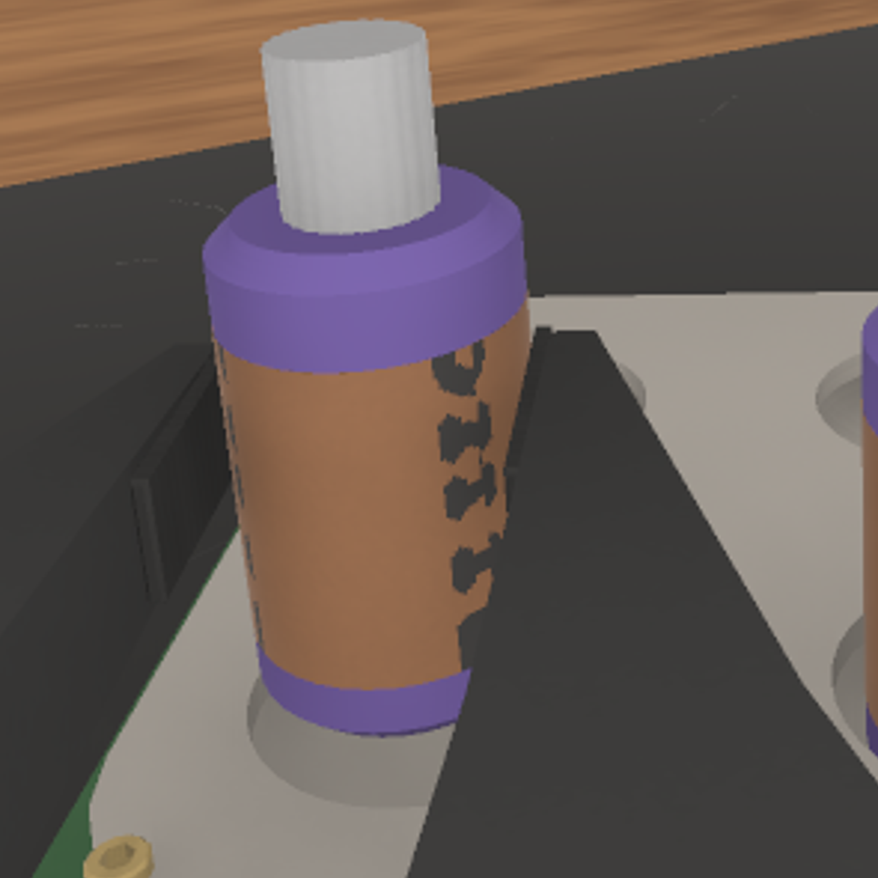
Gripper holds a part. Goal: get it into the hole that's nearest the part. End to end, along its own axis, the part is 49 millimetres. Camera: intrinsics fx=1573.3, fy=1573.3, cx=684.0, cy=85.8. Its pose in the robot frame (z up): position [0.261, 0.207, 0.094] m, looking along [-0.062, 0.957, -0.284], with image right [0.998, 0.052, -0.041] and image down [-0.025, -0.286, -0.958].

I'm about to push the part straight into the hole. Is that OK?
Yes. It's lined up and straight, so slide it straight in.

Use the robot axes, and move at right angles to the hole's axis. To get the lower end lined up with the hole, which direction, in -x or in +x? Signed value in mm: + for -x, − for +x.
-1

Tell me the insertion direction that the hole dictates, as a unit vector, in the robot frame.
[0.00, 0.00, -1.00]

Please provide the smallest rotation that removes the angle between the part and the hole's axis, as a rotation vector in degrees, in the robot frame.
[0, 0, 0]

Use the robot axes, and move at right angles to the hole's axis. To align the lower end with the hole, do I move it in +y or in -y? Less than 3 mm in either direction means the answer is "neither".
neither

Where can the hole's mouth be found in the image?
(427, 681)

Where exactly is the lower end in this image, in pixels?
(410, 657)

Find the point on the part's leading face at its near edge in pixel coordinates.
(417, 734)

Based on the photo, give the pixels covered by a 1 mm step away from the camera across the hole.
8.1

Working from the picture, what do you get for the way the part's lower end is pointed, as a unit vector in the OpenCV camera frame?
[0.04, 0.96, 0.28]

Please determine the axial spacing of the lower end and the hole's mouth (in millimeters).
2 mm

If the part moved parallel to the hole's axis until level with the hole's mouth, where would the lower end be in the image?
(412, 682)

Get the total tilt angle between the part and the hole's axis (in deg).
0.0 degrees
